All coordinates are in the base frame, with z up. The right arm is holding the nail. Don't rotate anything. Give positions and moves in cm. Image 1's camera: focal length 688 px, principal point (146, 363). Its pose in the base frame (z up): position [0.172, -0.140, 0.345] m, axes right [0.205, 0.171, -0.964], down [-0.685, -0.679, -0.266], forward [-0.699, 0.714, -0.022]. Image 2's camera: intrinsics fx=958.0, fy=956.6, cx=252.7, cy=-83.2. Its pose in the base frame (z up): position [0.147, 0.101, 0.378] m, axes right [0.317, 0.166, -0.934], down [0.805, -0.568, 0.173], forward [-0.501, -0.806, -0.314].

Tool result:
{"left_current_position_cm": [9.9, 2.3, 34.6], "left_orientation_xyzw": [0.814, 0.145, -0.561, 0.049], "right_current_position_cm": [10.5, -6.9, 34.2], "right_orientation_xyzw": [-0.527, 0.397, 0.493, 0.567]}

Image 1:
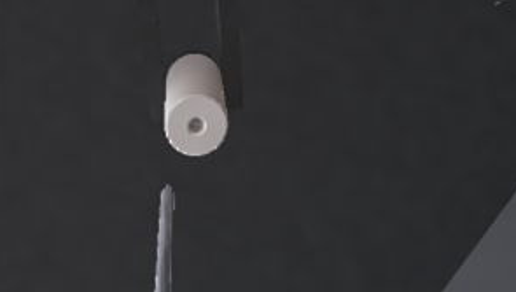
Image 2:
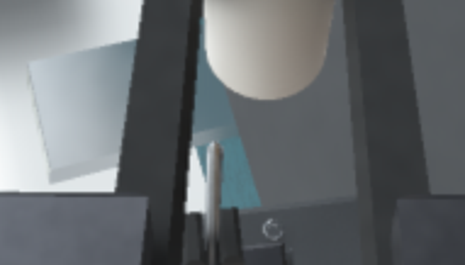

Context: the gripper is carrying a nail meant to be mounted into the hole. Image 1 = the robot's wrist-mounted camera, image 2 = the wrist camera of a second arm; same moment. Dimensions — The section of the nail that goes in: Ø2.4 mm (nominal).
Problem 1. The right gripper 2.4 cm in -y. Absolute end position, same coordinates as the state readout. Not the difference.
[10.5, -9.3, 34.2]
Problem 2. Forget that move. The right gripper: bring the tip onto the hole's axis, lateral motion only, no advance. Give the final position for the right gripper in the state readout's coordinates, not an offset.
[10.7, -6.8, 33.6]
